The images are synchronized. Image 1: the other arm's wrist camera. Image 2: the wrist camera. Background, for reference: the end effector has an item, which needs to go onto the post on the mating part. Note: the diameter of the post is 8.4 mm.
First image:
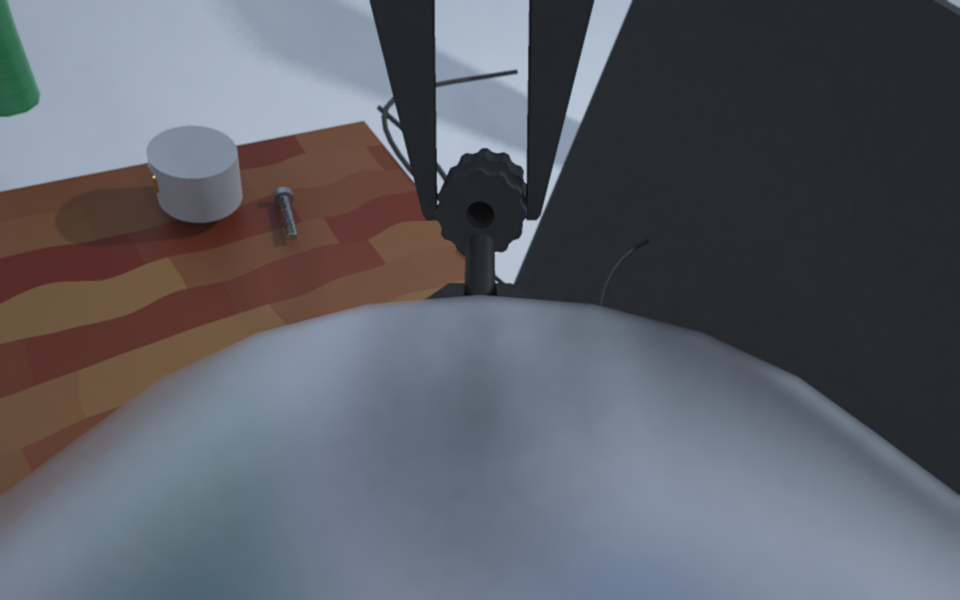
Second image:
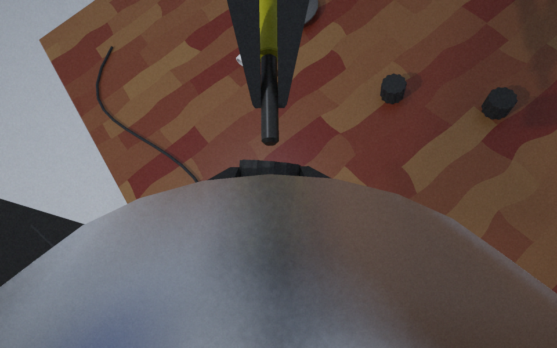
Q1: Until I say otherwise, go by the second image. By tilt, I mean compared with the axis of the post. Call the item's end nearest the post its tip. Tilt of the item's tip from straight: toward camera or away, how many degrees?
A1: Toward, 15°
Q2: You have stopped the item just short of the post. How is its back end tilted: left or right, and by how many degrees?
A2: Left, 6°
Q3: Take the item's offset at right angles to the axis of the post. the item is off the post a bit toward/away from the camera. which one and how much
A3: toward, 1.9 mm
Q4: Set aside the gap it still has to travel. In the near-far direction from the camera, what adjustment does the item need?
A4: Move it farther from the camera.
